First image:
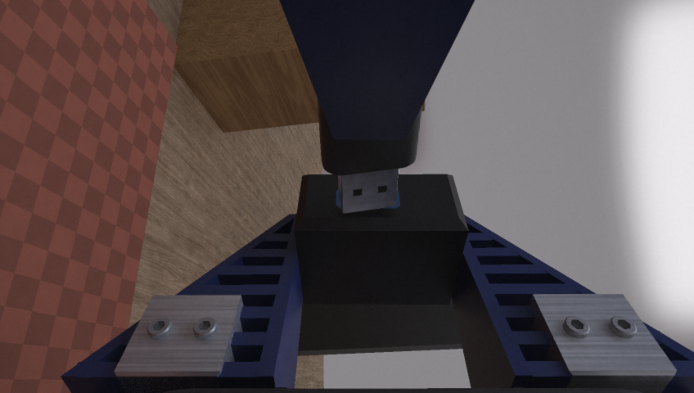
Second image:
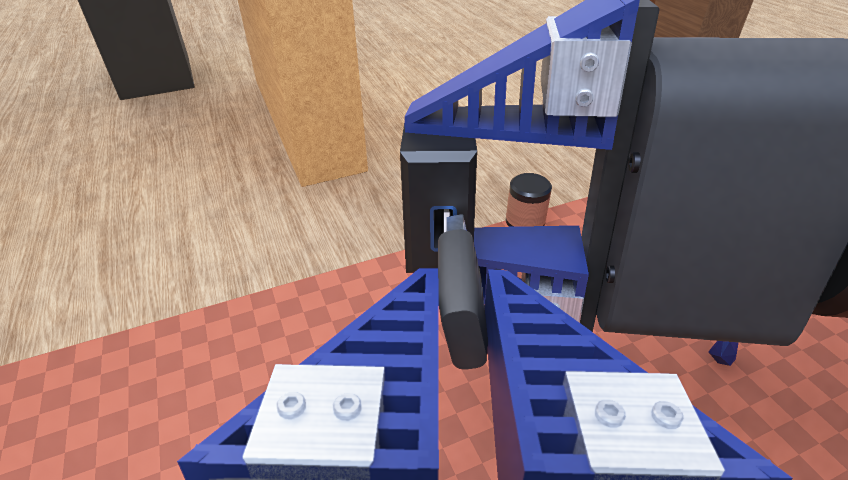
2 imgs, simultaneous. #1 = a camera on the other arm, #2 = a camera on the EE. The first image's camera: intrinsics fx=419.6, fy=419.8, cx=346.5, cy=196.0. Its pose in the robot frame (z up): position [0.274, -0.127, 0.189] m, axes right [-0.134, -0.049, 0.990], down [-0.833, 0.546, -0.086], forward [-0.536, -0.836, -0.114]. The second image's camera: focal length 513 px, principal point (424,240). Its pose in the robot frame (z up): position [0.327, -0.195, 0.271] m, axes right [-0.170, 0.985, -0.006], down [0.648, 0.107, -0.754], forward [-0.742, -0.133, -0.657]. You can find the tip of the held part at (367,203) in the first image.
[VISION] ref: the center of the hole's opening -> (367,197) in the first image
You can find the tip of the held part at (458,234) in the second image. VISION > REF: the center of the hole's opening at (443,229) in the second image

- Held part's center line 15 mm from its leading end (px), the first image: (368,147)
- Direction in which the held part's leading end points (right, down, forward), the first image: [0.01, 0.75, 0.66]
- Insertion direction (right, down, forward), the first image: [0.01, 0.75, 0.66]
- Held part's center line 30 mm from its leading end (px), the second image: (462,308)
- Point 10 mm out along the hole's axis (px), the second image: (443,250)
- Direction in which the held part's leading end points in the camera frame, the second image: [0.03, -0.55, 0.83]
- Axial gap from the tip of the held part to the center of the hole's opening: 1.9 mm
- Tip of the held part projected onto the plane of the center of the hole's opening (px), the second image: (458,230)
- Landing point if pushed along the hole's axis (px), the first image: (366,210)

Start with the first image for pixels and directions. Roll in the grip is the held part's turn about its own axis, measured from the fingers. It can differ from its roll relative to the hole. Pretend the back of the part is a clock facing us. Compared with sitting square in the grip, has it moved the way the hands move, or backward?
It has moved backward, 13°.

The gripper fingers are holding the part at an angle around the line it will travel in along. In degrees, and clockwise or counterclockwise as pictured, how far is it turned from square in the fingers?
13 degrees, counterclockwise

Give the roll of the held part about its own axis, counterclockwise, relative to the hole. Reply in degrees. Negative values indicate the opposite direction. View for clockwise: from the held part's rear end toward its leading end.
11

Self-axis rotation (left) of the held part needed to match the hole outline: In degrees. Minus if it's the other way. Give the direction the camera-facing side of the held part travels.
11

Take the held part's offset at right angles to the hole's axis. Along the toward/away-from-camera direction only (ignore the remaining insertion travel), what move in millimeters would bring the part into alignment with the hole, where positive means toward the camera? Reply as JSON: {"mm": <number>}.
{"mm": -4.1}

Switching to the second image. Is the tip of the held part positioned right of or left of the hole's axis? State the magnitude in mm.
Right, 4.1 mm

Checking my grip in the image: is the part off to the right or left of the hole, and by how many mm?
Right, 4.1 mm
